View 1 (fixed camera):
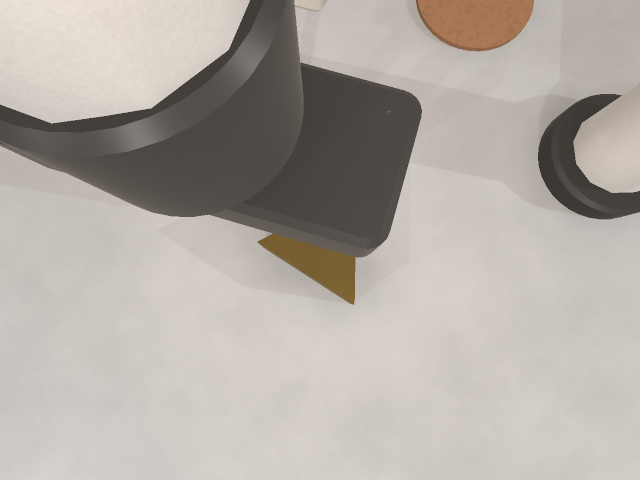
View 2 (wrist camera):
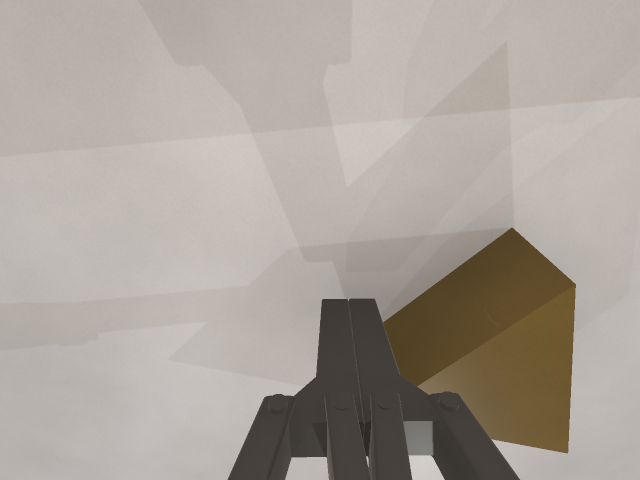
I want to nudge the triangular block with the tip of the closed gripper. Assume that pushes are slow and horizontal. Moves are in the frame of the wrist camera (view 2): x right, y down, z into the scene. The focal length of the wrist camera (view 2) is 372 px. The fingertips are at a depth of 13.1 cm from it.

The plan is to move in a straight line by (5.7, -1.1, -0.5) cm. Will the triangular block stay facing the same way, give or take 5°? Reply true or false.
false
